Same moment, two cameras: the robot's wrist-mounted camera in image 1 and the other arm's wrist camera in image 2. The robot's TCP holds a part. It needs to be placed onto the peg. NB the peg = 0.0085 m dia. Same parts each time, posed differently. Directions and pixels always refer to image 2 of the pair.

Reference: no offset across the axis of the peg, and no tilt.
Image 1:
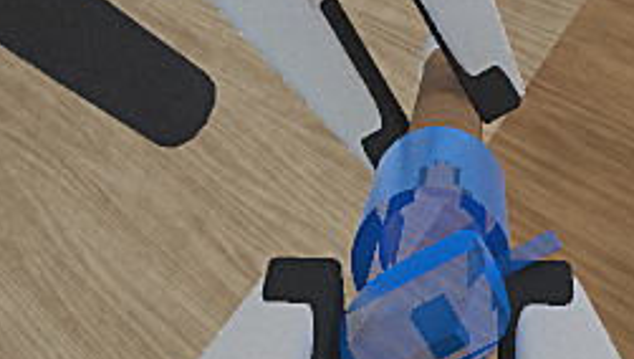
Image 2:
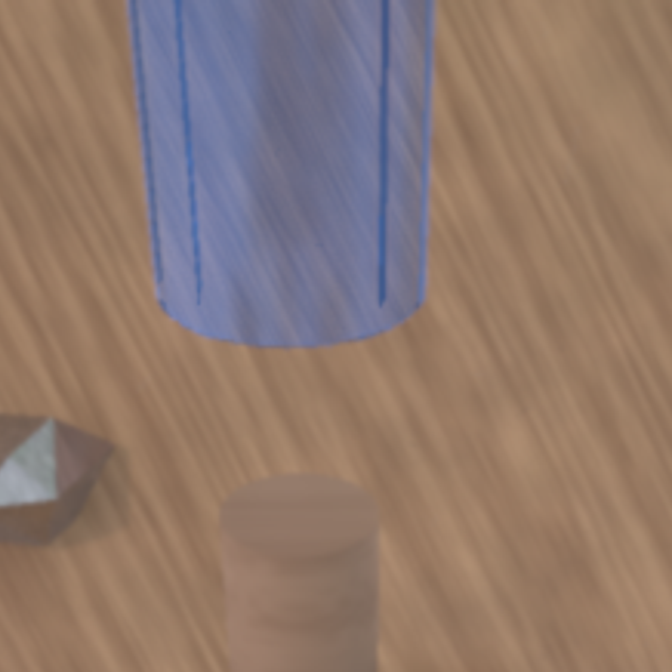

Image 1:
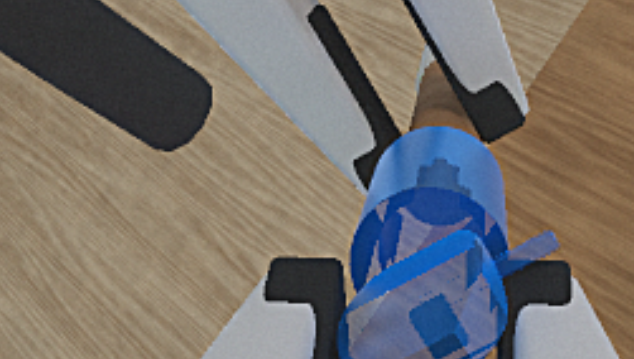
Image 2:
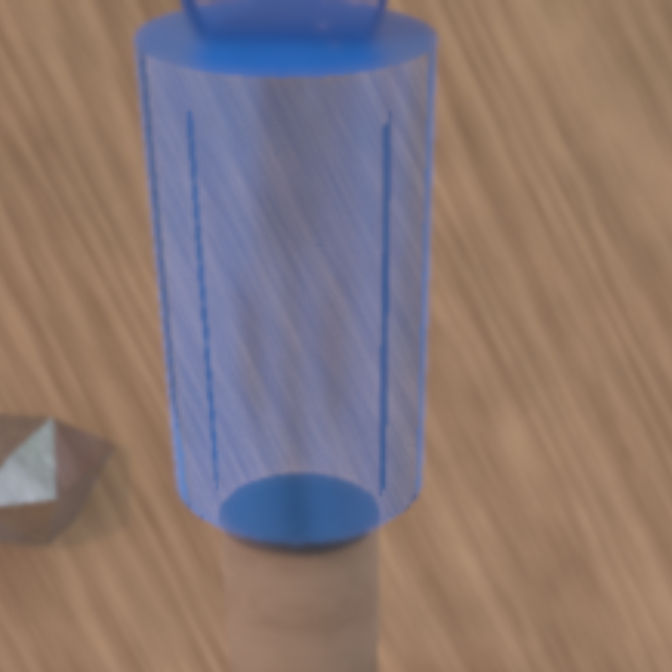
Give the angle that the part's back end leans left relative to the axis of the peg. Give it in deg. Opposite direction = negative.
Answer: 0
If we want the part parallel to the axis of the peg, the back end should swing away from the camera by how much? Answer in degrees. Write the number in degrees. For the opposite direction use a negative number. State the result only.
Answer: 0
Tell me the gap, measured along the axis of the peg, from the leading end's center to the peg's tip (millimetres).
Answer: 2

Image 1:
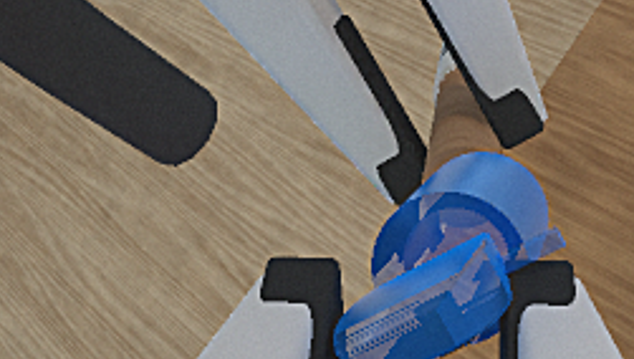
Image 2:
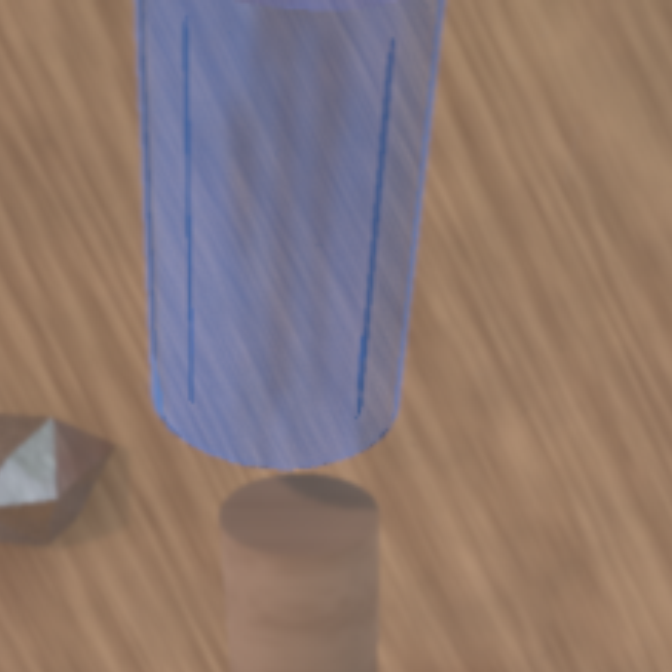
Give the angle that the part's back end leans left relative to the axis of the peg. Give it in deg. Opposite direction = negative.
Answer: -4
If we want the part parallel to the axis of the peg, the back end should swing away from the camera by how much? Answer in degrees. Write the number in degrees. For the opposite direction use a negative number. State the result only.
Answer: 8
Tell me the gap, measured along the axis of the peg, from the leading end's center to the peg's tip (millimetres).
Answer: 6
